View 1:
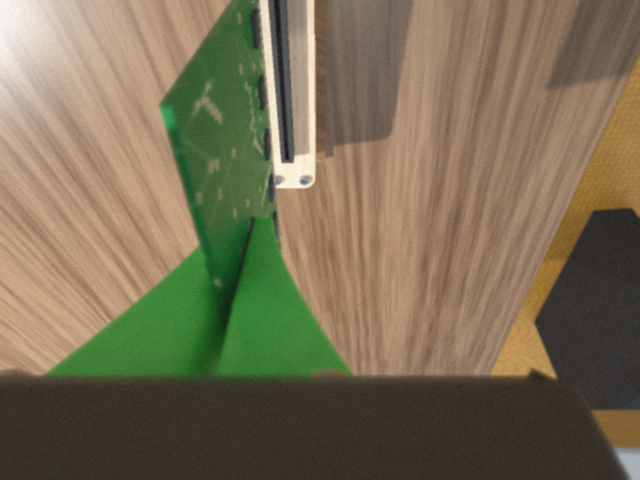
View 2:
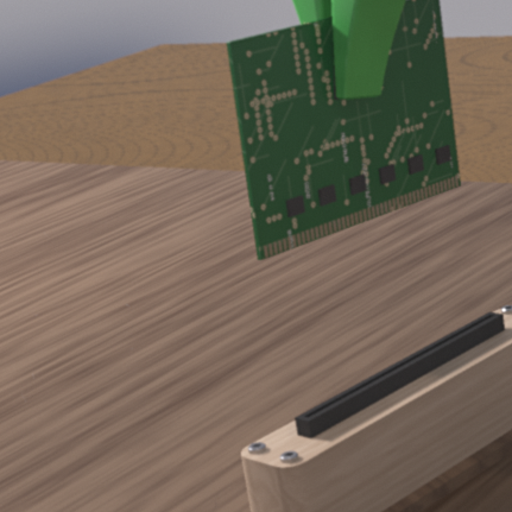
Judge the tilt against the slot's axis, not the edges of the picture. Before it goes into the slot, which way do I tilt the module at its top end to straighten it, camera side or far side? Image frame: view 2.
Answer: Camera side

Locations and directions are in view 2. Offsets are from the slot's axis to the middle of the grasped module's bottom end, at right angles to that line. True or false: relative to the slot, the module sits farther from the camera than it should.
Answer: False

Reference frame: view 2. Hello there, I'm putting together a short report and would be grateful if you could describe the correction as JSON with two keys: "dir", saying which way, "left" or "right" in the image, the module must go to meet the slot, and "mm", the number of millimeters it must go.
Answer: {"dir": "right", "mm": 6.0}
